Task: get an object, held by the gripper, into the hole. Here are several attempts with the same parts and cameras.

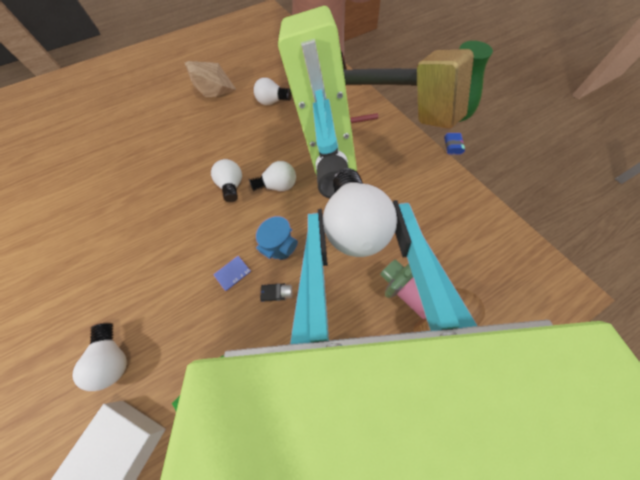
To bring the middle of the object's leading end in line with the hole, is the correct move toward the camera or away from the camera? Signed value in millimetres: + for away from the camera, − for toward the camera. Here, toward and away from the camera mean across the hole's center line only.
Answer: 5.7
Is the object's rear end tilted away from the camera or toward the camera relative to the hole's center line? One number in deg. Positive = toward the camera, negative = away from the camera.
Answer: 6
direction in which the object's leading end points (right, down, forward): [-0.10, -0.70, 0.71]
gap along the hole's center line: 4.0 mm

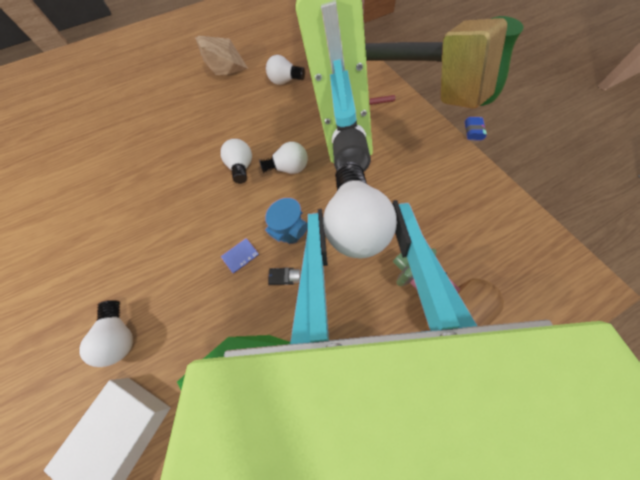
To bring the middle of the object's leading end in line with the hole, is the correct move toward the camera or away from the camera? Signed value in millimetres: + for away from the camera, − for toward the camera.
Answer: -3.4
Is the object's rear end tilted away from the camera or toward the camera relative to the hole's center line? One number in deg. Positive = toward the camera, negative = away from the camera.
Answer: -1
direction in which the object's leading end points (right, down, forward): [-0.07, -0.80, 0.60]
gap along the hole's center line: 5.7 mm

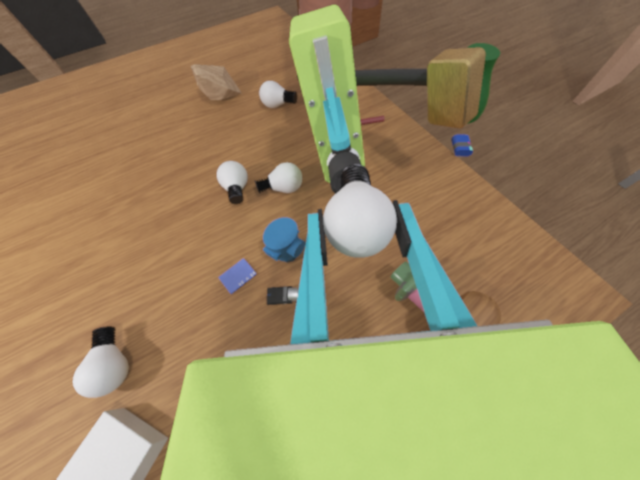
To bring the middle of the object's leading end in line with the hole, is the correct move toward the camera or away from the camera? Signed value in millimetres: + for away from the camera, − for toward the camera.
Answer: 4.7
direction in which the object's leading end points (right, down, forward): [0.03, -0.76, 0.65]
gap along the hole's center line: 0.8 mm

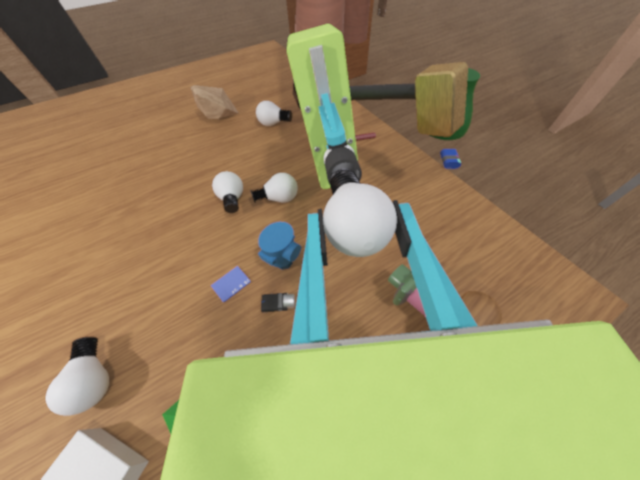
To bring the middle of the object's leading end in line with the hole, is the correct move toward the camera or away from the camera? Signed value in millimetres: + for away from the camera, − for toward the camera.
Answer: 1.3
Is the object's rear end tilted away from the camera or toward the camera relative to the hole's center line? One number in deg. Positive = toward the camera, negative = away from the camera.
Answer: -2
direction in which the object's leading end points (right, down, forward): [-0.15, -0.69, 0.71]
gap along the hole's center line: 6.5 mm

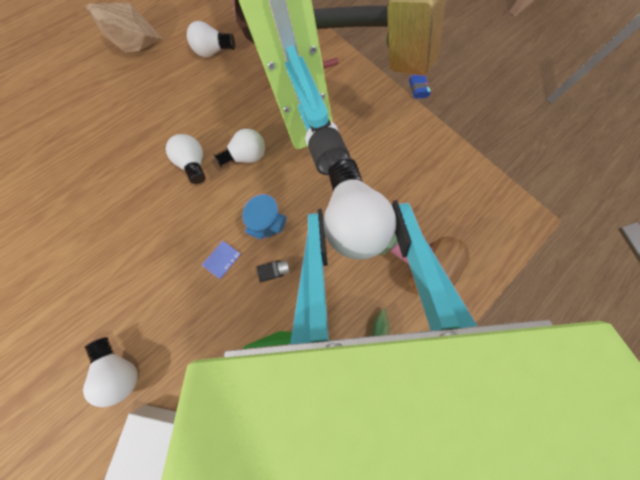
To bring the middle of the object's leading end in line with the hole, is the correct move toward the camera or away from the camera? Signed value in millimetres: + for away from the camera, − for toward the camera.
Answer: 3.7
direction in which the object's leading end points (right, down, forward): [-0.19, -0.87, 0.46]
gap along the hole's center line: 9.9 mm

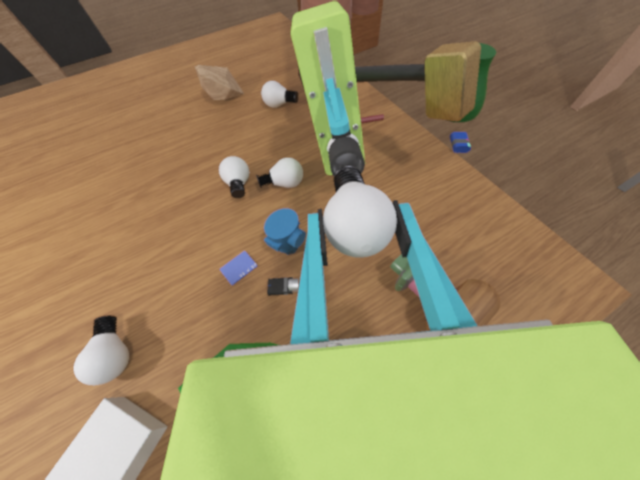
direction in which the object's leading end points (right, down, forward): [-0.09, -0.74, 0.67]
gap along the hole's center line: 11.6 mm

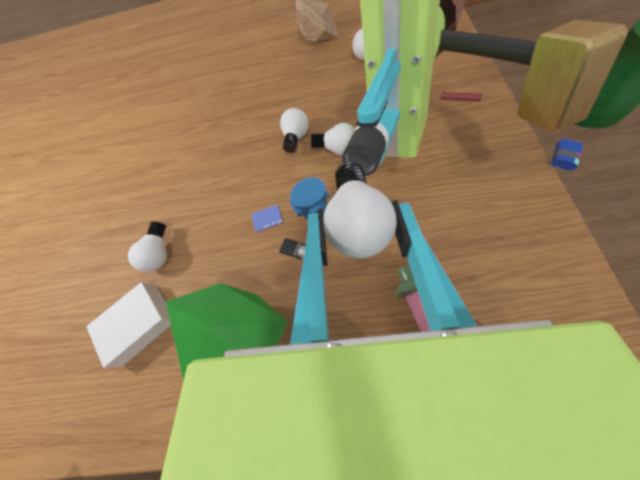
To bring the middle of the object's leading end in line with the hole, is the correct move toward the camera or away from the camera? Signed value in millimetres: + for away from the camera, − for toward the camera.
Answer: -6.2
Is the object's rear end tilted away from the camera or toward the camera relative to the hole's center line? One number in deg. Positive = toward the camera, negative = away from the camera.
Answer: 11
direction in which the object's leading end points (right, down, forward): [-0.07, -0.80, 0.60]
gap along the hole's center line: 6.0 mm

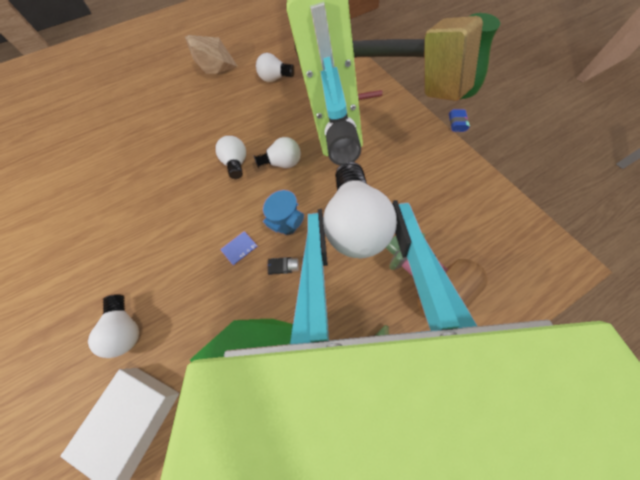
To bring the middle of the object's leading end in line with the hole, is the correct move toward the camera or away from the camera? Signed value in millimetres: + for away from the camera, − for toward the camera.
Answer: 0.0
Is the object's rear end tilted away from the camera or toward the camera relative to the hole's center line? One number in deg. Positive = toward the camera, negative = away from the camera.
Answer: 0
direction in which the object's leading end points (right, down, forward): [-0.07, -0.80, 0.60]
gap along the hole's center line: 21.9 mm
